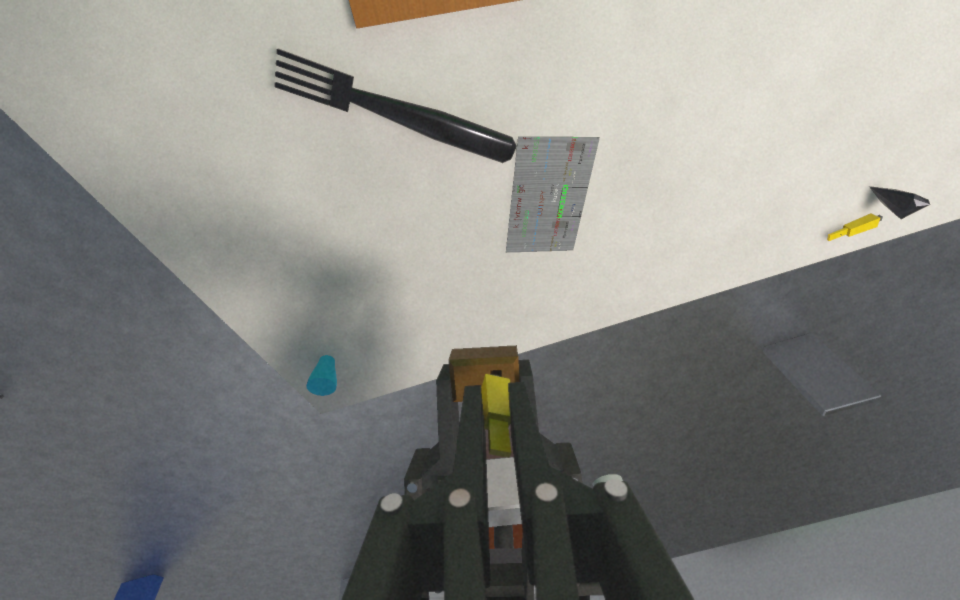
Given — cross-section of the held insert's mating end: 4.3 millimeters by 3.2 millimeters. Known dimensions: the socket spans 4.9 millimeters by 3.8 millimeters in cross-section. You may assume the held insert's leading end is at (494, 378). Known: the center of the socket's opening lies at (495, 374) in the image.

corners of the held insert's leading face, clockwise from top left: (490, 374), (500, 376), (498, 382), (488, 380)
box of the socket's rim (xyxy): [489, 370, 501, 378]
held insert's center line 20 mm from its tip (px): (496, 410)
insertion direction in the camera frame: [0.05, -0.23, 0.97]
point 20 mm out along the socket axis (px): (495, 395)
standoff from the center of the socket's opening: 12 mm
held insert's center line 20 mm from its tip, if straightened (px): (493, 402)
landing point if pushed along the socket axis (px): (494, 366)
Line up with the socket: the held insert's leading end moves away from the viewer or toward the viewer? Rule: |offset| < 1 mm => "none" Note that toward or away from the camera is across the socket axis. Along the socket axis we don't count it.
away
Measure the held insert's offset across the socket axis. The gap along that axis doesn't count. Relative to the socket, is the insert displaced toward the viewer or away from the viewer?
Toward the viewer
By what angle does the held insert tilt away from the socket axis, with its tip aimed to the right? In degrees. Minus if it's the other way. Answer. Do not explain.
-3
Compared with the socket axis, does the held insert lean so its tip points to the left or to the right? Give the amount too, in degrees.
3° left
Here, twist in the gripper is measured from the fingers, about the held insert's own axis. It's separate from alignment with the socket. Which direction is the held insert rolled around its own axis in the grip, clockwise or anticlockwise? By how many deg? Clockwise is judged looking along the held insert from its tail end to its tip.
19° clockwise
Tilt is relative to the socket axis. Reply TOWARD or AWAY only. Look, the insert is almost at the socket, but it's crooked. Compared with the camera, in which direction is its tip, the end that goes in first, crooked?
TOWARD
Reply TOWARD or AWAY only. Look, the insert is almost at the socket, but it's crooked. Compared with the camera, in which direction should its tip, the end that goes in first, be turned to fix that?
AWAY
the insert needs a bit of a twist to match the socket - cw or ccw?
ccw
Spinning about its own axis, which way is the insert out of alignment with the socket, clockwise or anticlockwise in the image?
It's out clockwise.
